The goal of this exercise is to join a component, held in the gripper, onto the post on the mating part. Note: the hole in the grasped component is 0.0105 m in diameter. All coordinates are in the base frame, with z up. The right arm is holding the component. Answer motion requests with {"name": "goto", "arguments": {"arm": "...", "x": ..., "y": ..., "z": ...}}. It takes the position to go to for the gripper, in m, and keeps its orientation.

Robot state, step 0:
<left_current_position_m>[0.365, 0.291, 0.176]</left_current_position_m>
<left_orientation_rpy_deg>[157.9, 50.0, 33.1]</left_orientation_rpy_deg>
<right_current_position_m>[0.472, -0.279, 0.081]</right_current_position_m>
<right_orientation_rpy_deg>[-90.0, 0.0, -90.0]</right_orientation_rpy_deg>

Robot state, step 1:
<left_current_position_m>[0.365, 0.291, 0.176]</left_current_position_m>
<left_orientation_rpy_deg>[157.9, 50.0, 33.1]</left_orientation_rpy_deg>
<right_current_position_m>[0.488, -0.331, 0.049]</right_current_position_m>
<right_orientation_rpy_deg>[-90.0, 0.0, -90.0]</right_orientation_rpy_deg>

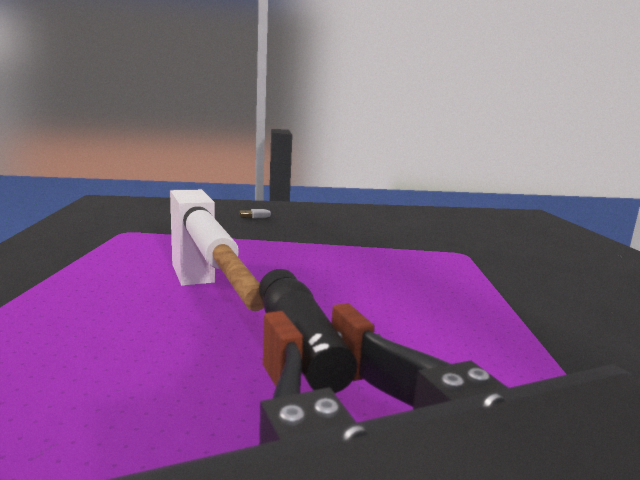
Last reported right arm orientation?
[-90.0, 0.0, -90.0]
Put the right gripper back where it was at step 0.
{"name": "goto", "arguments": {"arm": "right", "x": 0.472, "y": -0.279, "z": 0.081}}
